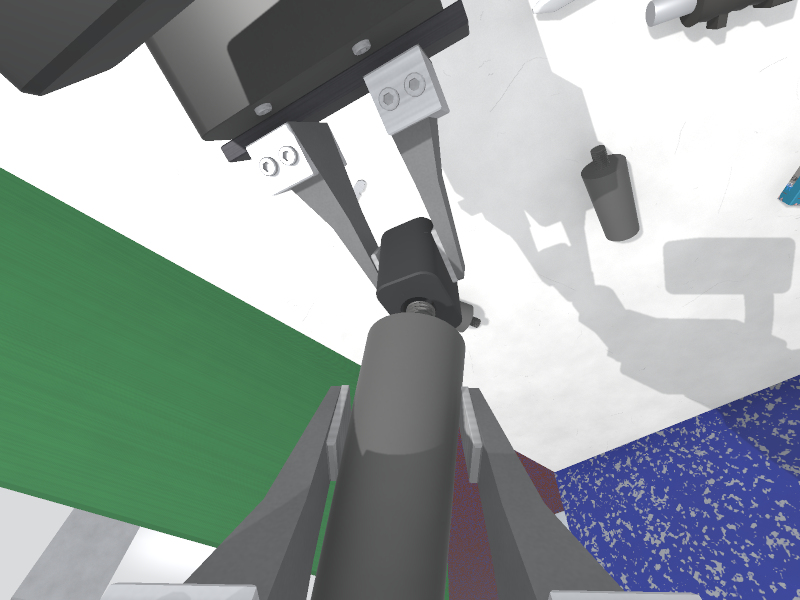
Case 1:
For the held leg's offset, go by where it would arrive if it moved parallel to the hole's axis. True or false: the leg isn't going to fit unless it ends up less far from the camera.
False
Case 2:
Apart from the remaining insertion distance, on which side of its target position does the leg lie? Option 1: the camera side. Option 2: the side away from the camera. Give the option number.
1
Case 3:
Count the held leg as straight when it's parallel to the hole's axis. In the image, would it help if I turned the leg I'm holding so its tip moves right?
No
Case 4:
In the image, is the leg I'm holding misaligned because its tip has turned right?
Yes
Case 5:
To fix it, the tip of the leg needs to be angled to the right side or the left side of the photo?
It needs to be angled to the left side.
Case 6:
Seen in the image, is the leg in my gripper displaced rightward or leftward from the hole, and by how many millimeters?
Rightward, 1 mm
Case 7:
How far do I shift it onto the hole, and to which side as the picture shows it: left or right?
1 mm to the left
